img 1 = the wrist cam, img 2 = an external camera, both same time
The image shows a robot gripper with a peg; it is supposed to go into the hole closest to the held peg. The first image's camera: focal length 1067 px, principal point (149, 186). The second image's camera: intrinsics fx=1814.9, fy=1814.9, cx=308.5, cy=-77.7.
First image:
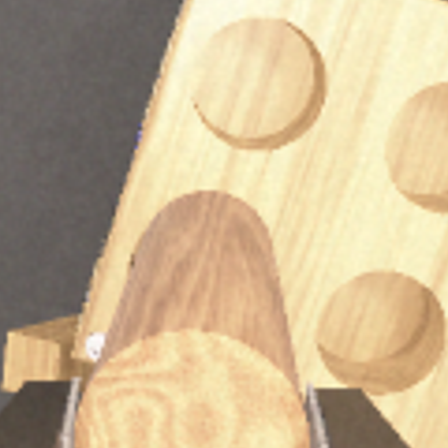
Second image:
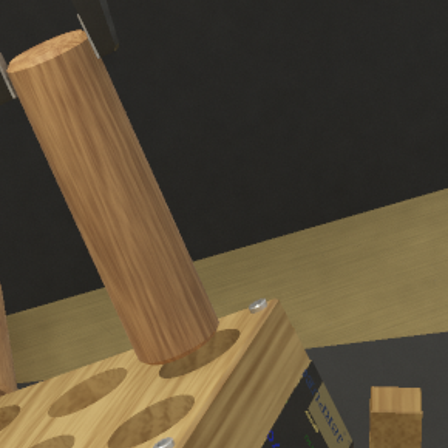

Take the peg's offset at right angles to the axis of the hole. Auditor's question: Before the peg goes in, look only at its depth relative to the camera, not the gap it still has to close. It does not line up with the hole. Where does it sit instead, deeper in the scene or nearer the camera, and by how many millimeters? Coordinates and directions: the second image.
Nearer the camera, 5.9 mm
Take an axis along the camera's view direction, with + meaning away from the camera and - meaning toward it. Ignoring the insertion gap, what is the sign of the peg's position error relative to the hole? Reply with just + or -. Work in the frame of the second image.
-
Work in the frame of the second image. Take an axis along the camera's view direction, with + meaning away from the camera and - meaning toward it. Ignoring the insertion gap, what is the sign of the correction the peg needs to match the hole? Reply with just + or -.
+
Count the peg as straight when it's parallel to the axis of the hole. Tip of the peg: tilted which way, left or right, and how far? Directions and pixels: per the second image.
3° to the left
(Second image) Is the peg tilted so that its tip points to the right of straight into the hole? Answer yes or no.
no
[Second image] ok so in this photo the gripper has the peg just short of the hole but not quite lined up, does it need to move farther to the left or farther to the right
farther to the right
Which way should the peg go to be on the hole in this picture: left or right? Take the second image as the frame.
right
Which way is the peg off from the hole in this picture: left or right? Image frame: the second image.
left
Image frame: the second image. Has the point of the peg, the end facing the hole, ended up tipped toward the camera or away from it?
Away from it
